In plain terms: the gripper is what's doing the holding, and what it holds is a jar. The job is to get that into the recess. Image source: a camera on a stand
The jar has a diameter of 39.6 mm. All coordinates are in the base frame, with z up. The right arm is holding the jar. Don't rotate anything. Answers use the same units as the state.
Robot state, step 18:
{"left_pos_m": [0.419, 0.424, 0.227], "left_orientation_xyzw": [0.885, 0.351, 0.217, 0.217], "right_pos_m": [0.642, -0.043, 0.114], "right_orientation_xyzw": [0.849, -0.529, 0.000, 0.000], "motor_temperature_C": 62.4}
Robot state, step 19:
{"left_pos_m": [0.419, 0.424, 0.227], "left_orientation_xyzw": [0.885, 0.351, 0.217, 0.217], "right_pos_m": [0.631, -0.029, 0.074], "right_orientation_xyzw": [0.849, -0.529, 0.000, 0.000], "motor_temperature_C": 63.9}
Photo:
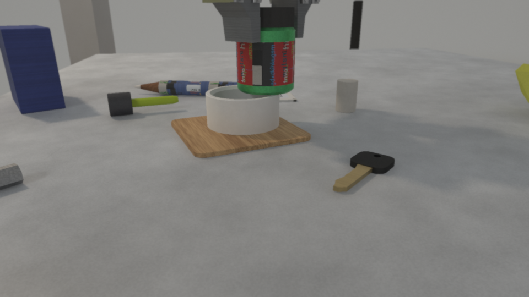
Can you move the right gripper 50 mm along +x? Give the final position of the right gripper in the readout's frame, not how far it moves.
[0.681, -0.029, 0.074]
